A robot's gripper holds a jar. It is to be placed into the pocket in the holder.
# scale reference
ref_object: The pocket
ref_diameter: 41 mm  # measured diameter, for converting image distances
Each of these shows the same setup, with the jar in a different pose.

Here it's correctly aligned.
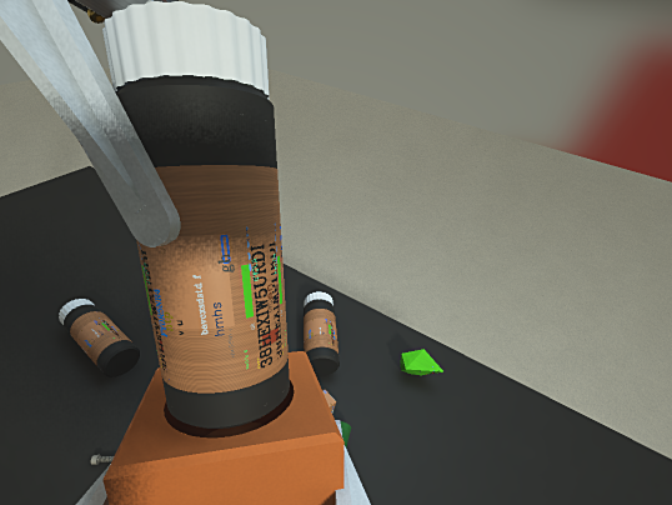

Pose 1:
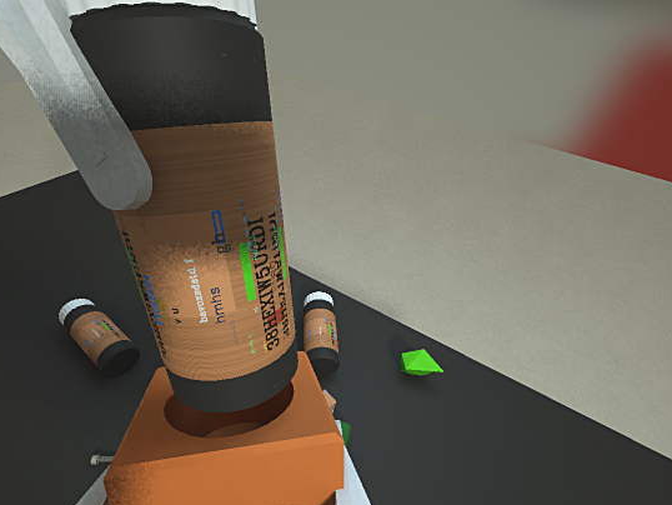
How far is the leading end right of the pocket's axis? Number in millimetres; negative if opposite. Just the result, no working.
2.8
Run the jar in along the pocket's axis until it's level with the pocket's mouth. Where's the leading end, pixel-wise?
(240,396)

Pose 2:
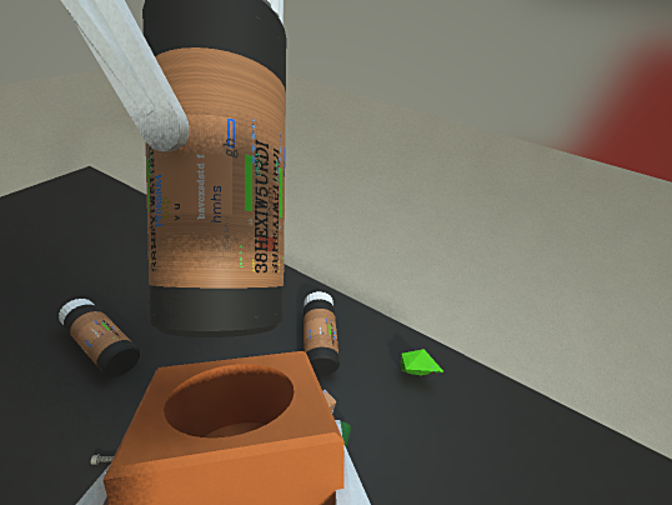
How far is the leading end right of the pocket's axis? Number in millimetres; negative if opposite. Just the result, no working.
-1.0
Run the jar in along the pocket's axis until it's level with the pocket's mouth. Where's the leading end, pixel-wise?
(227,394)

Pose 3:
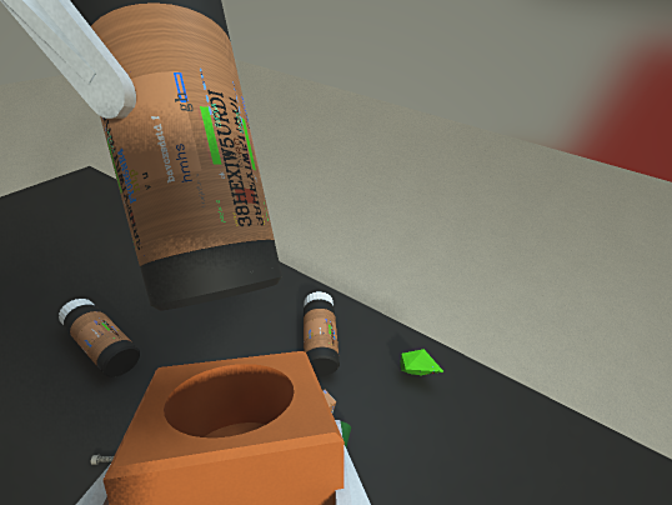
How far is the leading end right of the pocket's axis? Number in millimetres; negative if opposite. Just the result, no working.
0.4
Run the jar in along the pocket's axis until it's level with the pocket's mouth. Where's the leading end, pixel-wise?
(232,393)

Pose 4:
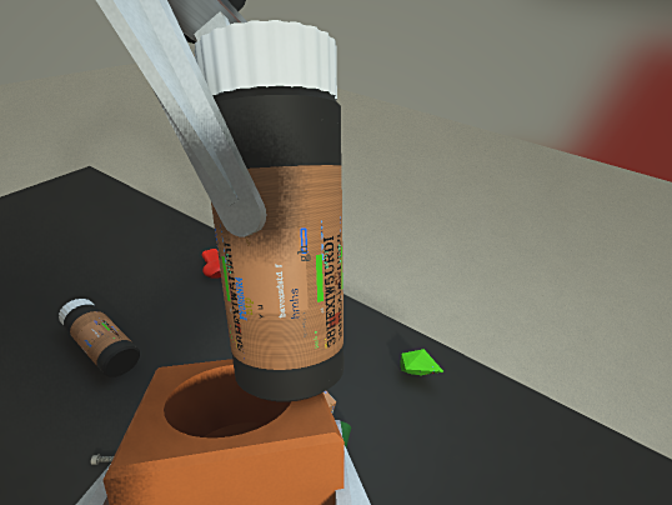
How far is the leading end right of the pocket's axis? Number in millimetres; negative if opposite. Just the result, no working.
20.4
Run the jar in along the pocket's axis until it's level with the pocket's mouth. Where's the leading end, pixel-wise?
(290,374)
